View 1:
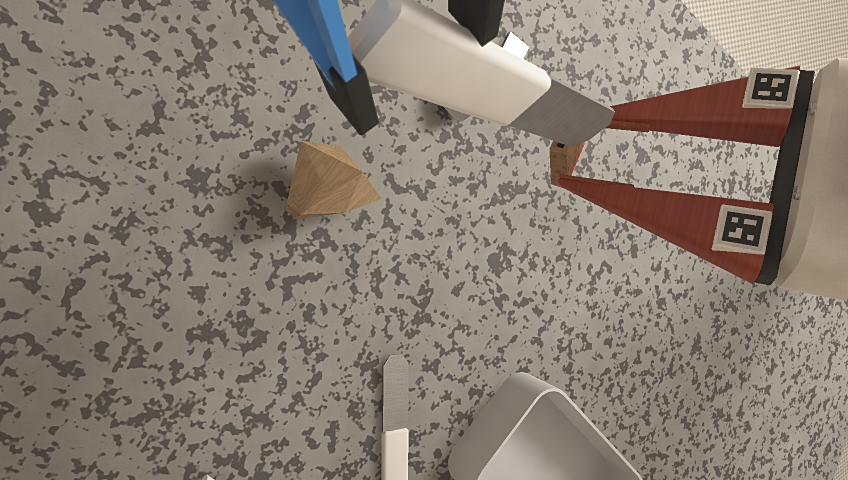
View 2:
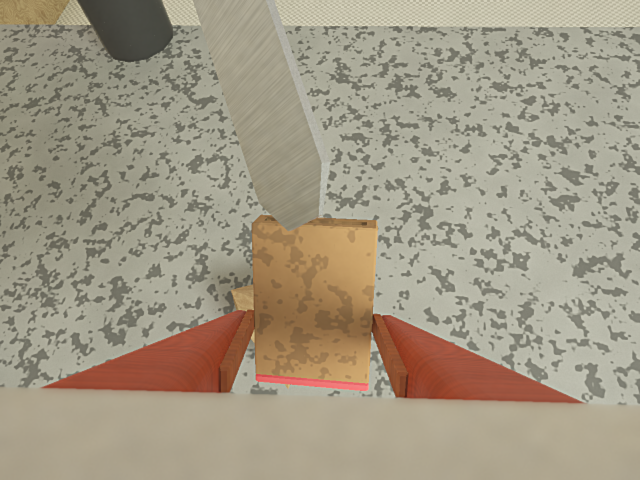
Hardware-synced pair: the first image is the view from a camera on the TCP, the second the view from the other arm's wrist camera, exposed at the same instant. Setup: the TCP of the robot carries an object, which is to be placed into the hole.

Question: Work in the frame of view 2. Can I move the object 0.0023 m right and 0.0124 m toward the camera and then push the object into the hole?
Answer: No. That move goes the wrong way. Tilt the object's rear end 19.2° right and 22.7° toward the camera, pivoting on its tip. Twist it 40.0° counterclockwise, as seen from its rear end. Move the object 0.0023 m right and 0.0124 m away from the camera. Then slide it straight in.
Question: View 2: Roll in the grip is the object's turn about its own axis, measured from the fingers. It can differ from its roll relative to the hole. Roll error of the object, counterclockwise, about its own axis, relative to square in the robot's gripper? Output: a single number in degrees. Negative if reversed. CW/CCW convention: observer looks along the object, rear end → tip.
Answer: -16.3
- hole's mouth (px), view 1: [569, 124]
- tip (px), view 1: [598, 131]
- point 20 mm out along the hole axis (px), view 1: [570, 100]
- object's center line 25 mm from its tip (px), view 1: [572, 120]
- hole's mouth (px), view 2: [315, 221]
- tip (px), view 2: [304, 223]
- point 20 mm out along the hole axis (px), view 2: [317, 128]
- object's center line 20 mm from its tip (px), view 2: [272, 127]
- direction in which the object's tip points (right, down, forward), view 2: [0.32, 0.94, -0.08]
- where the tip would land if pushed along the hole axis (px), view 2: [304, 237]
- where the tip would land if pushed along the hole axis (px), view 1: [598, 134]
